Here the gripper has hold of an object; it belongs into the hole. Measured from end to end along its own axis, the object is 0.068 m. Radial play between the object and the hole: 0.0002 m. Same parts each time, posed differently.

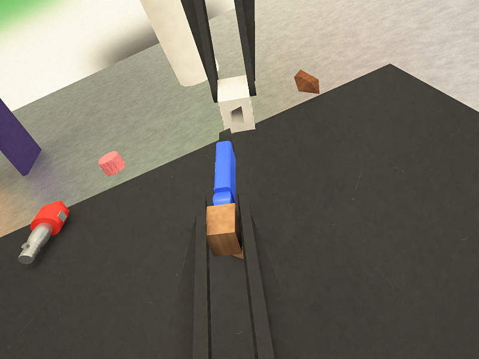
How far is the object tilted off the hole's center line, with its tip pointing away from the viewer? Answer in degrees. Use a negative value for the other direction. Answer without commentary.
-5
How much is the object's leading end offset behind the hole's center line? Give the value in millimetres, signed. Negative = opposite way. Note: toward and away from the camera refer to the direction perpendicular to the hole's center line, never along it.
4.7
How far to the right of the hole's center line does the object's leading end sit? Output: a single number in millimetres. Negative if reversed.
-6.4

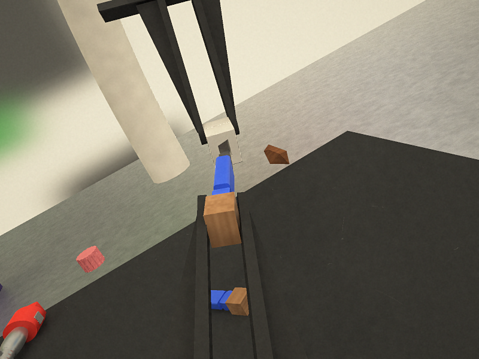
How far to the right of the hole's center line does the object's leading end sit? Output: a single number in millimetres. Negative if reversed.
-1.5
